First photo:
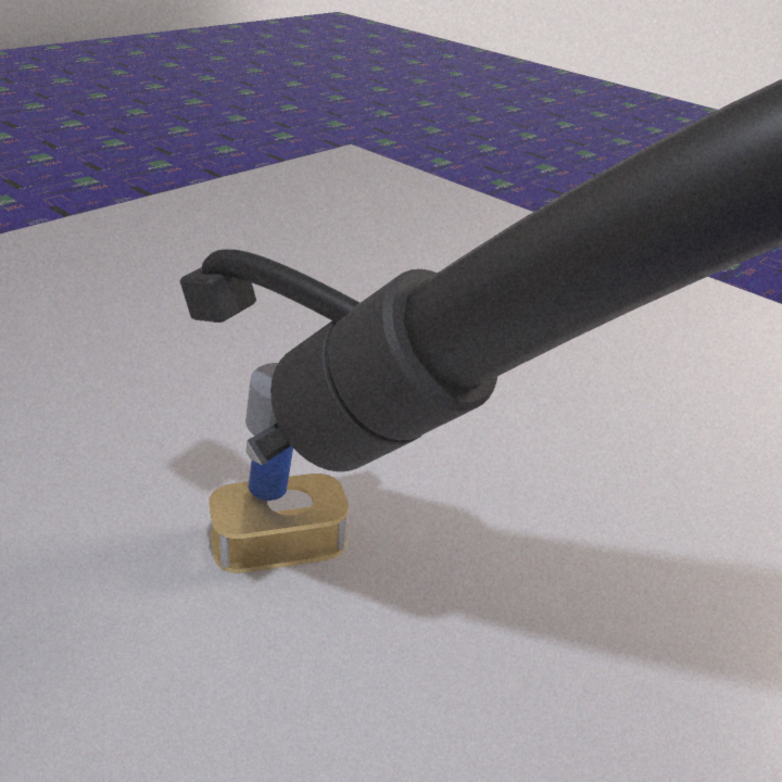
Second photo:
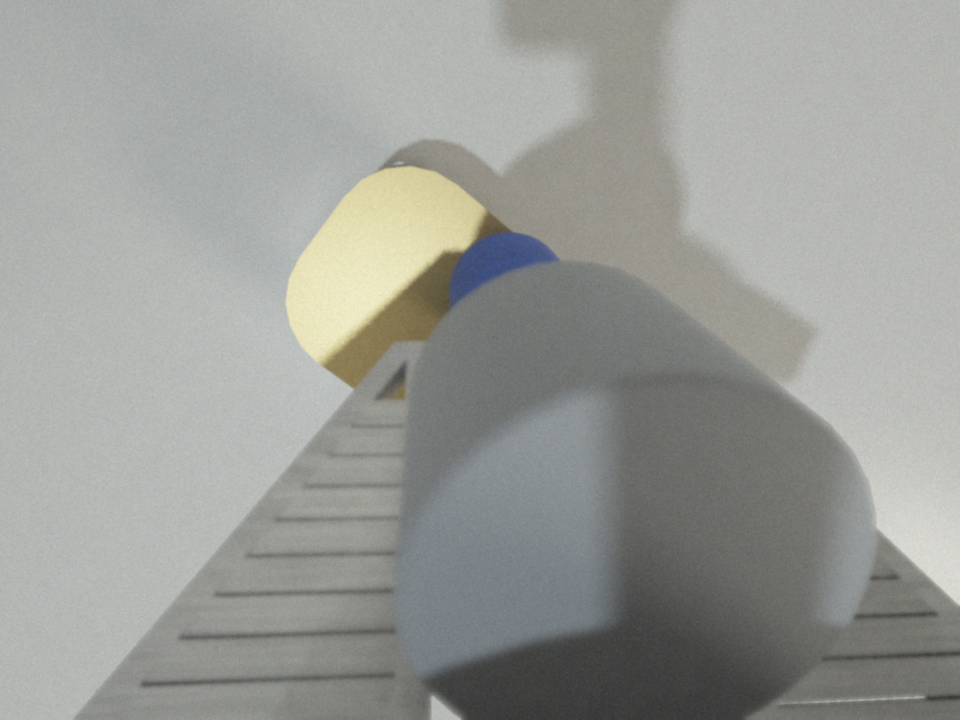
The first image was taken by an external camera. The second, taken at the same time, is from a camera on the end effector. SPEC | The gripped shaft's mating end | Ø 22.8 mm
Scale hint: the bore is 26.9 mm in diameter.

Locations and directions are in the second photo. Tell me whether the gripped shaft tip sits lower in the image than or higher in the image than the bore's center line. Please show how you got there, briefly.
Tip at (507, 291), bore at (509, 370)
Gap along the axis ≈ 1.6 mm
Pushed straight in, it lands at (507, 290)
Its miss has a component of 81.0 px up in the image
Scale that way ≈ 4.87 px/mm
Offset = 81.0 / 4.87 = 16.6 mm
Final answer: Higher

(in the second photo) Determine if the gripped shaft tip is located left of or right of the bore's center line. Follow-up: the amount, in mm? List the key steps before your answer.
Tip at (507, 291), bore at (509, 370)
Gap along the axis ≈ 1.6 mm
Pushed straight in, it lands at (507, 290)
Its miss has a component of 3.9 px left
Scale that way ≈ 4.97 px/mm
Offset = 3.9 / 4.97 = 0.8 mm
Final answer: Left, 0.8 mm

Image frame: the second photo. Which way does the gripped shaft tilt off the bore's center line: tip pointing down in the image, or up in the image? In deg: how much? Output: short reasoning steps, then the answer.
Tip at (507, 291)
50 mm back along its center line: (559, 411)
If it were straight, that would be at (549, 362)
The difference has a component of 50.6 px down in the image
At about 8.38 px/mm, that's 50.6 / 8.38 = 6.0 mm
Its back end leans asin(6.0 / 50) = 7° that way, so its tip points up in the image
Final answer: Up, 7°
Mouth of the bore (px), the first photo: (290, 500)
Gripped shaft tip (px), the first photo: (267, 487)
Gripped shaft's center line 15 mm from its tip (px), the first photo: (270, 468)
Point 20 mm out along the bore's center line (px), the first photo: (290, 473)
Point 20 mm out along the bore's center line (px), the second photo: (521, 404)
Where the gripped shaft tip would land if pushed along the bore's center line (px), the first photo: (267, 489)

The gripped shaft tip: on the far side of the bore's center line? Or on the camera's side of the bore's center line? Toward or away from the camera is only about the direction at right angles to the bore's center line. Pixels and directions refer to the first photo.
Far side

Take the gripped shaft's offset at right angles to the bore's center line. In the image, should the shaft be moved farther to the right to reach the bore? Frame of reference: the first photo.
Yes

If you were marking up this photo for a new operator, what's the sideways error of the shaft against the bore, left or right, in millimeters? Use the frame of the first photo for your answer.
Left, 13.1 mm
